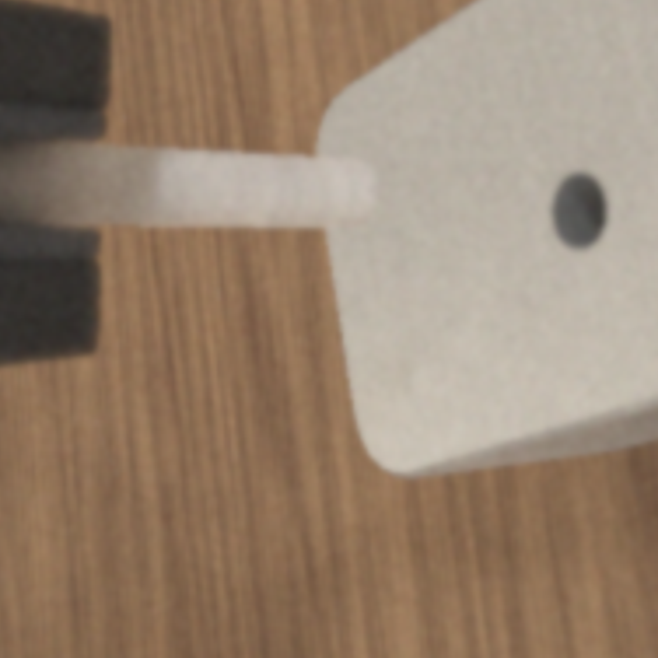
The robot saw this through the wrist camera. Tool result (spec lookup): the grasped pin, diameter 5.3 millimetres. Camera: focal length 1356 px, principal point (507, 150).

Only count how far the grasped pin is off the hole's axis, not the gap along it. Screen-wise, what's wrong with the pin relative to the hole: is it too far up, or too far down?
It's too far up on the screen.

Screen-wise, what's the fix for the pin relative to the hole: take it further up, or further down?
Take it further down on the screen.

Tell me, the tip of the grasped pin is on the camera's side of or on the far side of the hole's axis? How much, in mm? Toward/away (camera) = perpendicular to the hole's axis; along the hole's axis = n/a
camera's side, 0.1 mm

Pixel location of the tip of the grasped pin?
(366, 194)

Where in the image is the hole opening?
(579, 211)

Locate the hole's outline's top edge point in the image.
(580, 171)

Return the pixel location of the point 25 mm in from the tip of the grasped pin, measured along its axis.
(52, 183)

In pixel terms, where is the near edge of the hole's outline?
(607, 212)

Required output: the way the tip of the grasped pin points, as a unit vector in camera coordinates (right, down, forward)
[0.75, 0.05, 0.66]

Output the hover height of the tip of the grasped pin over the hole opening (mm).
23.1 mm

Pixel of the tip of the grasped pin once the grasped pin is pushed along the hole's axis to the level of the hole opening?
(580, 201)
